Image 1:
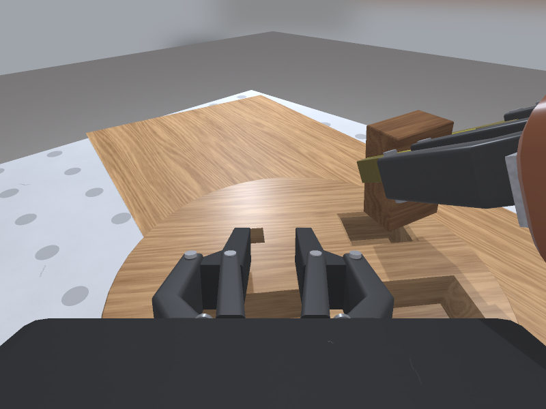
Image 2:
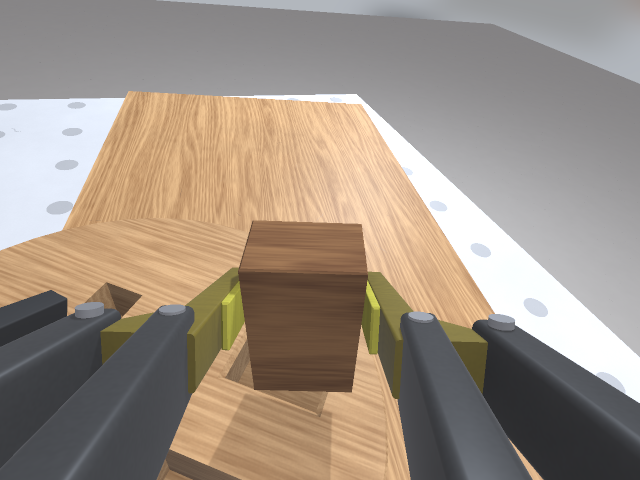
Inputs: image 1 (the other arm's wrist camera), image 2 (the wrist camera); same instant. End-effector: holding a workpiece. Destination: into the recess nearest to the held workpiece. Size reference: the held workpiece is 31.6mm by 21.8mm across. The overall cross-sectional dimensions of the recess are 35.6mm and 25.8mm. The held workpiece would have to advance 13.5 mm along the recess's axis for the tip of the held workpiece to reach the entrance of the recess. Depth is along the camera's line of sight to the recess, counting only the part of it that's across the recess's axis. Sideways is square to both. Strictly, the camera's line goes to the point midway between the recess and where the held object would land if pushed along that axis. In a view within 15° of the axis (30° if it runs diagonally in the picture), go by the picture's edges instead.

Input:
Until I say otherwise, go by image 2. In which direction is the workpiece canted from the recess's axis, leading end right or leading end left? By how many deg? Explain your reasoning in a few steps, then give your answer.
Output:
Leading end at x=304, y=362
50 mm back along its center line: x=305, y=250
If it were straight, that would be at x=323, y=261
The difference has a component of 19.8 px left
At about 3.78 px/mm, that's 19.8 / 3.78 = 5.2 mm
Its upper end leans asin(5.2 / 50) = 6° that way, so its leading end points right
Answer: 6° right

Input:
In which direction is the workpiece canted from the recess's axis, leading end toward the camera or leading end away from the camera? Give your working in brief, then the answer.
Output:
If it were straight, the workpiece would be seen about 31° from end-on
It's seen about 35° from end-on
Its upper end leans 35 - 31 = 4° away from the camera, so its leading end points toward the camera
Answer: toward

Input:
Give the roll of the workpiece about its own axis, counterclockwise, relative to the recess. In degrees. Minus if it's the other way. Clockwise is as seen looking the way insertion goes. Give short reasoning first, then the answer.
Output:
Across its leading end, its midline runs from x=260, y=361 to x=348, y=364
Matched to the recess, that would run from x=264, y=351 to x=347, y=375
So it's rolled about 17° counterclockwise
Answer: 17

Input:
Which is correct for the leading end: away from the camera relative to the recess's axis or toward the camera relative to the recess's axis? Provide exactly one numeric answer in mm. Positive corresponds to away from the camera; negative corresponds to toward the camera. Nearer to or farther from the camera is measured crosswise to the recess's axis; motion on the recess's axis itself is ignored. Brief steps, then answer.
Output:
Image 2: leading end at x=304, y=362, recess at x=283, y=362
Image 1: leading end at x=399, y=212, recess at x=375, y=226
Let g be the gap along the axis, d the offset away from image 2's camera, and s the offset to the right in image 2
s ≈ 7.8 mm
In image 2 it looks 0.4 mm out along the axis: 0.5 g + 0.86 d - 0.04 s = 0.4
In image 1 it looks 10.6 mm out along the axis: 0.79 g + 0.46 d + 0.41 s = 10.6
Solving: g = 13.4 mm, d = -7.0 mm
Answer: -7.0

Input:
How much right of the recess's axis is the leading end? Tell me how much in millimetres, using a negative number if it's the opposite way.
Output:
7.8

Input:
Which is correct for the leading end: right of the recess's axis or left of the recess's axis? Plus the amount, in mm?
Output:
7.8 mm right

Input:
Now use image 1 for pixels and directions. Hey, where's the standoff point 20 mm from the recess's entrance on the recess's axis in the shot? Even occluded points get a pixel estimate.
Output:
x=382, y=198

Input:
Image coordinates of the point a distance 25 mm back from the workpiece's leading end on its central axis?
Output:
x=403, y=173

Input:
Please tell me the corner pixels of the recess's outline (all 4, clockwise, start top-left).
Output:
x=340, y=215, x=395, y=211, x=414, y=238, x=353, y=243

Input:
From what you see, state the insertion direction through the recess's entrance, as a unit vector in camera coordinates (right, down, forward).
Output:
[0.00, 0.81, 0.59]

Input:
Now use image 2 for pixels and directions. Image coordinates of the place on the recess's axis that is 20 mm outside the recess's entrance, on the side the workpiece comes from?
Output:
x=286, y=331

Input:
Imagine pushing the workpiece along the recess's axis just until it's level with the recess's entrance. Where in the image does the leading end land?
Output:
x=301, y=381

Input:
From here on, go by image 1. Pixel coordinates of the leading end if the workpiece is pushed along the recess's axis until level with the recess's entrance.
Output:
x=393, y=230
